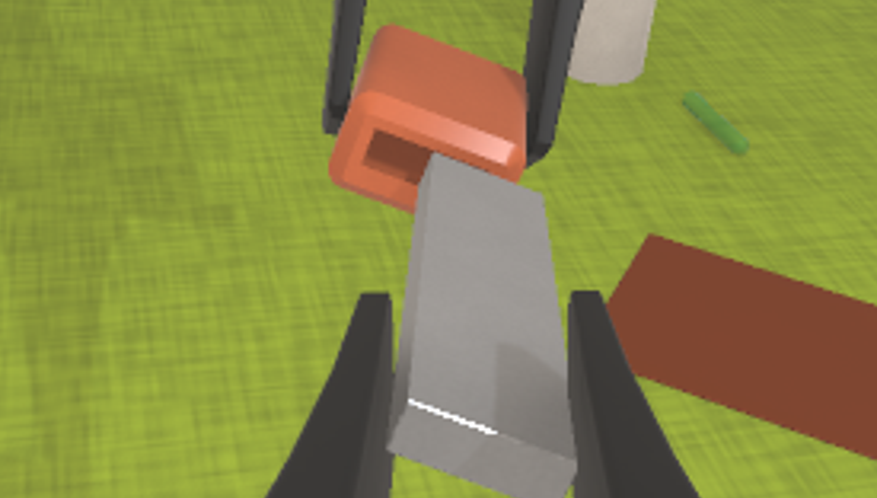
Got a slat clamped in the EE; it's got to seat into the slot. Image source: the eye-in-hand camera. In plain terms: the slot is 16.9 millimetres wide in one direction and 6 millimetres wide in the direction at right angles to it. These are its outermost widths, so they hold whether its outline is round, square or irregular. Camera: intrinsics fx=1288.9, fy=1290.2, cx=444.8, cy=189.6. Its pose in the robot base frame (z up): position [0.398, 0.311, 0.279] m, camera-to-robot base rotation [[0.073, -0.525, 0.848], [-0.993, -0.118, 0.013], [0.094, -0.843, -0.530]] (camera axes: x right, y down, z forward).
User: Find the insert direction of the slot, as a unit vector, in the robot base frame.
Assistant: [1.00, 0.00, -0.08]
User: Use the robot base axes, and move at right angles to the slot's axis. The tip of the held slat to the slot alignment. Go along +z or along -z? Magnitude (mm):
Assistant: +z, 2 mm
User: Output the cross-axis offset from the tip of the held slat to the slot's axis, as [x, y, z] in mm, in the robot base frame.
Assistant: [0.2, 8.0, 2.1]
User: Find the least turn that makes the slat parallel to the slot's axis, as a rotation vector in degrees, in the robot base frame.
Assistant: [0, -8, -2]
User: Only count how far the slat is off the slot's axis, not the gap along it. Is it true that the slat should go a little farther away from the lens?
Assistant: No
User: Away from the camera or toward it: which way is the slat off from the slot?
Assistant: away
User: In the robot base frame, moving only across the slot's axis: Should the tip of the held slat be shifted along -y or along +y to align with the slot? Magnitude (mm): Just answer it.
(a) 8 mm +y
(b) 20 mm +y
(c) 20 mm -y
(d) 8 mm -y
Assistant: a
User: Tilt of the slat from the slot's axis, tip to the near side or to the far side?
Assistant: Far side
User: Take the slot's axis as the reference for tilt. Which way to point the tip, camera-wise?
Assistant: Toward the camera.
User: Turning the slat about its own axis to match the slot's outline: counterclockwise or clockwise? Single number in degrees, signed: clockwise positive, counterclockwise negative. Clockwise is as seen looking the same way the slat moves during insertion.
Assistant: -1
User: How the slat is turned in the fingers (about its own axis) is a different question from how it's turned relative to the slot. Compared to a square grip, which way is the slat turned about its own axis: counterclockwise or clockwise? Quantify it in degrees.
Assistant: Clockwise, 23°
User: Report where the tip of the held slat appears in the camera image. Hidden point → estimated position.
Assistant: [480, 189]
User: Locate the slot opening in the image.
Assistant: [425, 168]
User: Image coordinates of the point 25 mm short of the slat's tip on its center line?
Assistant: [481, 259]
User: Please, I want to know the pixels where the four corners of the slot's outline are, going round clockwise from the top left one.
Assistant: [375, 128], [489, 171], [473, 206], [360, 164]
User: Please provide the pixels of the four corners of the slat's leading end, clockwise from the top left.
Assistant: [433, 151], [542, 193], [527, 228], [418, 185]
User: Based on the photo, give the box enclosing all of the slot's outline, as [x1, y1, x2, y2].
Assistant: [360, 128, 489, 206]
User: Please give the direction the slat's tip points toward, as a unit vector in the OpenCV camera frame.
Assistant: [0.02, -0.33, 0.94]
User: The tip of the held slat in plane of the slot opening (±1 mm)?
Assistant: Yes
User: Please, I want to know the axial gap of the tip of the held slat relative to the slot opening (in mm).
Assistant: 1 mm
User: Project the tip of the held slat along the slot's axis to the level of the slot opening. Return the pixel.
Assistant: [480, 188]
